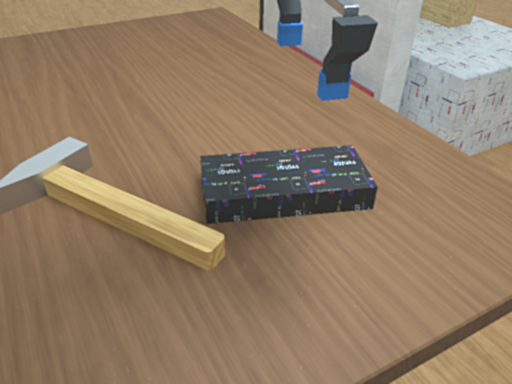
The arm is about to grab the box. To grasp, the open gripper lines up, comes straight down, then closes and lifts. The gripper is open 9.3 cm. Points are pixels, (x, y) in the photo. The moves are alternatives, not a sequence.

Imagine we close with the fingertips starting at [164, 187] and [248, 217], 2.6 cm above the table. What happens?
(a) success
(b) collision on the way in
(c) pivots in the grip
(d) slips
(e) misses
d

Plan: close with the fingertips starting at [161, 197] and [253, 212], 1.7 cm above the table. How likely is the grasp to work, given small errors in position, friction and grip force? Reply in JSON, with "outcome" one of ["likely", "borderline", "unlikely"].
{"outcome": "unlikely"}

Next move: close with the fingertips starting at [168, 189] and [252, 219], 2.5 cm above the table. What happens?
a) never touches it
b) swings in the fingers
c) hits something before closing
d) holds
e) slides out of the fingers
e
